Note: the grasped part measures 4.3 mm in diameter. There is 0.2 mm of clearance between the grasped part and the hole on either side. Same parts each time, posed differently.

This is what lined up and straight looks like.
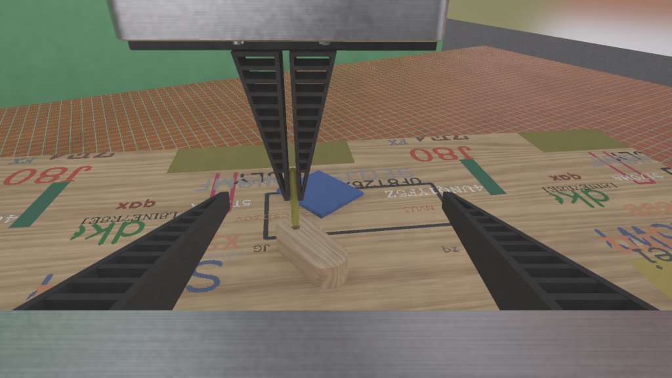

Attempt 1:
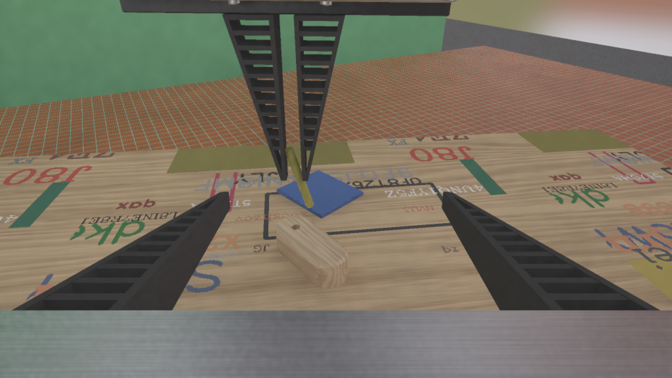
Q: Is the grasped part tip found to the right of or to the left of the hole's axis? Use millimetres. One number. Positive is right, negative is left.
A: +9
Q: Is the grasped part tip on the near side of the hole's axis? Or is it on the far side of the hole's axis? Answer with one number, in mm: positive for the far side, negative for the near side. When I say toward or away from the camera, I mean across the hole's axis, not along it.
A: -5
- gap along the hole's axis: 16 mm
